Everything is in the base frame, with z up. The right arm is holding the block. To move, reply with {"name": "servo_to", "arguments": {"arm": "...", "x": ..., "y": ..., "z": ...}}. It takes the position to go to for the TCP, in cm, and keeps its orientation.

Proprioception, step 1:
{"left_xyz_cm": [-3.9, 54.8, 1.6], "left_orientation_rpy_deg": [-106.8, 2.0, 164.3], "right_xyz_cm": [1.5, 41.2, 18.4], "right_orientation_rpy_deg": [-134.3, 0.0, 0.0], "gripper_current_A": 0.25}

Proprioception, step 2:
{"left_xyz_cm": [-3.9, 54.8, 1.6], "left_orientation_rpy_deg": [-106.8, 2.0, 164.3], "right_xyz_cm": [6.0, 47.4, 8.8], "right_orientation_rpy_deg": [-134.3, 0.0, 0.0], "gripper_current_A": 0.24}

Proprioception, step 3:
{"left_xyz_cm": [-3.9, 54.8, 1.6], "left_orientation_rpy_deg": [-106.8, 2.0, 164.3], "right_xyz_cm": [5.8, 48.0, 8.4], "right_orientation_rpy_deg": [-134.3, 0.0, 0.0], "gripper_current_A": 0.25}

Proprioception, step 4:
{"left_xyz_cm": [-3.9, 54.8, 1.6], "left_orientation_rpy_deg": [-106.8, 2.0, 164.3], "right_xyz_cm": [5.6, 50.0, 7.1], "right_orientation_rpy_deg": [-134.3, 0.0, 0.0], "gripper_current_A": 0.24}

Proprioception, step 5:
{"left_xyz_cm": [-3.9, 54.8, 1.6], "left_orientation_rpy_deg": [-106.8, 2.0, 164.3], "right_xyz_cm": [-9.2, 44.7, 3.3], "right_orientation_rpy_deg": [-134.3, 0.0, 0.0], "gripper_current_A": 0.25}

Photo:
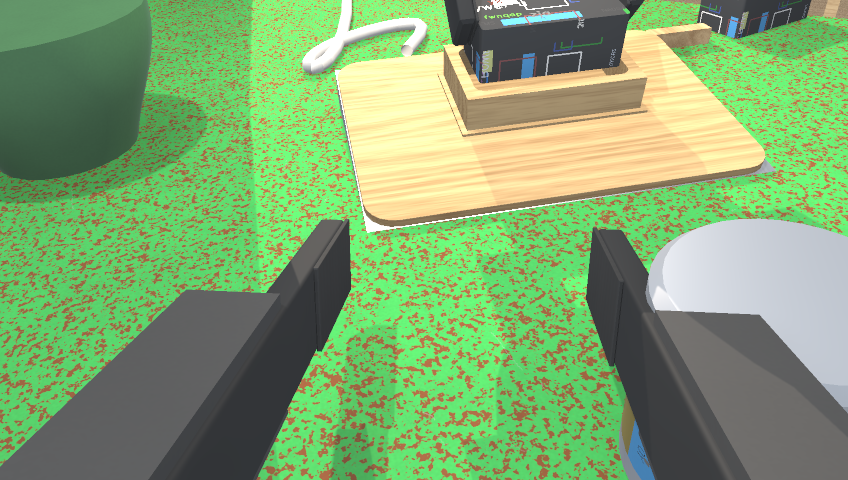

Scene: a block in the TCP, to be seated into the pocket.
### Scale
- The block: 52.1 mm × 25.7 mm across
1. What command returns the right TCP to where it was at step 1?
{"name": "servo_to", "arguments": {"arm": "right", "x": 1.5, "y": 41.2, "z": 18.4}}

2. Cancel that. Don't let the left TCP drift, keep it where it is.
{"name": "servo_to", "arguments": {"arm": "left", "x": -3.9, "y": 54.8, "z": 1.6}}
